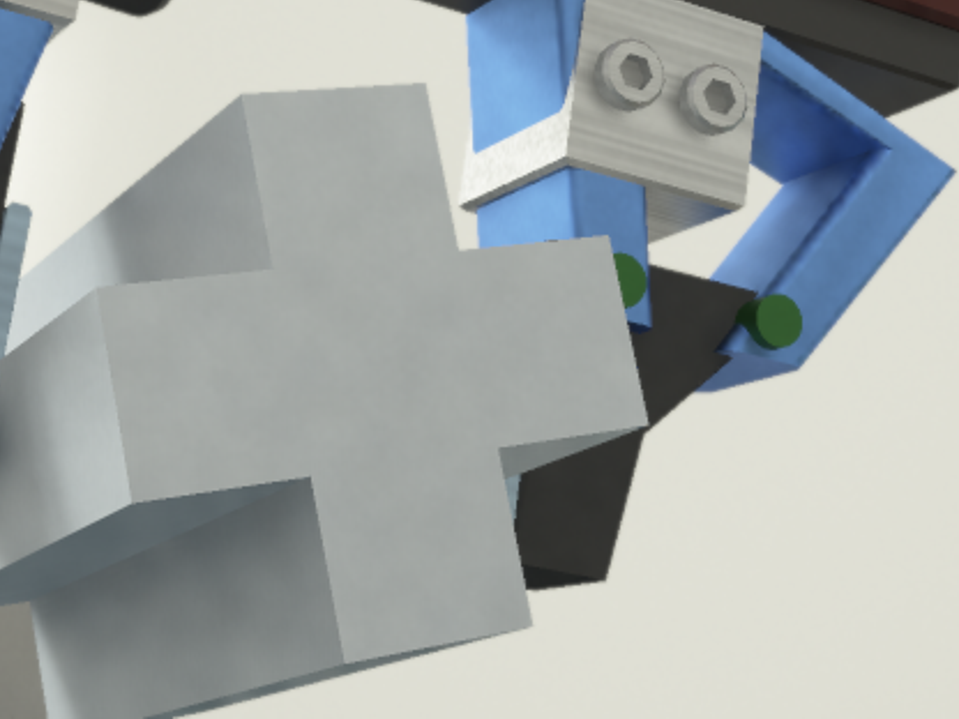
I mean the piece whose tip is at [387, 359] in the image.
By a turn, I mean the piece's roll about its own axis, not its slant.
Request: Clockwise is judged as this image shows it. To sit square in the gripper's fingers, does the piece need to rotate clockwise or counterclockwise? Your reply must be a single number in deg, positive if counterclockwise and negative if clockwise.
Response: -19

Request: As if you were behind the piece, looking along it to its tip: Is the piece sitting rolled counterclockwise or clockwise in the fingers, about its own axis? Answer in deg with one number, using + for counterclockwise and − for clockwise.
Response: -19

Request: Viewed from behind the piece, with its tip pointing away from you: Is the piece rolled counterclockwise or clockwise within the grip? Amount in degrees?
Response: 19° clockwise

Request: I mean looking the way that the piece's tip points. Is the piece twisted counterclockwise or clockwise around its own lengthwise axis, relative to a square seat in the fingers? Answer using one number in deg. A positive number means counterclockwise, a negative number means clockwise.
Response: -19
